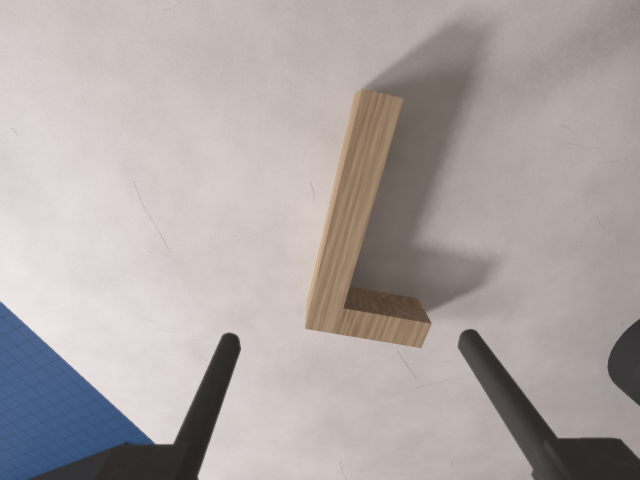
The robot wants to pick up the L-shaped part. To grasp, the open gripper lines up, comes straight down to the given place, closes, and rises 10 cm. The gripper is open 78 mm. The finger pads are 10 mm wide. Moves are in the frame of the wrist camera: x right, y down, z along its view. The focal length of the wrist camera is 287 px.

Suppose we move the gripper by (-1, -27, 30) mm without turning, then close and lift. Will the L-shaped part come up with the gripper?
No

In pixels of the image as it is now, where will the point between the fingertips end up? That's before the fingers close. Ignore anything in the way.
(339, 259)

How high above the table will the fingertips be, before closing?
36 mm

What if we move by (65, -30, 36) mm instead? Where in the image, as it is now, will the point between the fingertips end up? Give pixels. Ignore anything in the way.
(475, 252)

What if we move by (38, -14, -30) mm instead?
(507, 325)

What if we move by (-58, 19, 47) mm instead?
(229, 345)

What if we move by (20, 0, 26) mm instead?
(386, 319)
